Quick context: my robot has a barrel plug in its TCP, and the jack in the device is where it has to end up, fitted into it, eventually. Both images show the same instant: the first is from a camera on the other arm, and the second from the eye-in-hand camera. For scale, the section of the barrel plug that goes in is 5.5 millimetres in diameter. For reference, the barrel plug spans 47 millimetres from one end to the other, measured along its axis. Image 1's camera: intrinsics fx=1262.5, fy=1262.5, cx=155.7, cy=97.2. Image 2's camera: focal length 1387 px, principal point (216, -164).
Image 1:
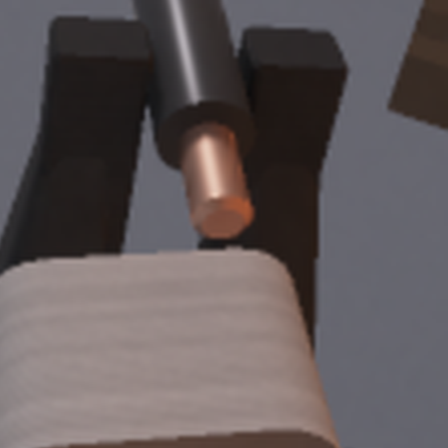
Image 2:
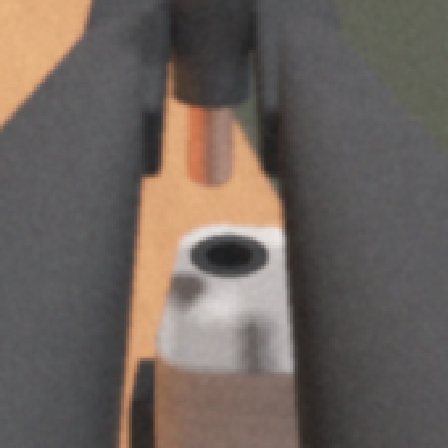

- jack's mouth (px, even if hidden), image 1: (210, 310)
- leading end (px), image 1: (223, 224)
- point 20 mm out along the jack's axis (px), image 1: (179, 159)
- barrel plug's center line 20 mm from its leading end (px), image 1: (192, 77)
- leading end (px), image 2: (209, 181)
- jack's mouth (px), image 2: (229, 255)
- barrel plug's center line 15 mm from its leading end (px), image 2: (211, 62)
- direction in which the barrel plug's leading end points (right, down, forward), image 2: [-0.01, 0.99, 0.17]
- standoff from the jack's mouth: 9.3 mm
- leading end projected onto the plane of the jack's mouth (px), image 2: (209, 249)
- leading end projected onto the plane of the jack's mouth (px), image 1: (241, 299)
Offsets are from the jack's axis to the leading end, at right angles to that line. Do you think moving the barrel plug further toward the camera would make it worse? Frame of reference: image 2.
No
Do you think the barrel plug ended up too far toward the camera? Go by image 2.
No
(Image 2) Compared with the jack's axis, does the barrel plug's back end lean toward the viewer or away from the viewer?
away
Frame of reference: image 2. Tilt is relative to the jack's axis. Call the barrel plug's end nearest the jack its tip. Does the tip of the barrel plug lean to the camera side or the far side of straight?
It leans to the camera side, by 5°.
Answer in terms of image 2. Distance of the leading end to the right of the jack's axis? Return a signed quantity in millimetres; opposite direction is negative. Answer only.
-2.4
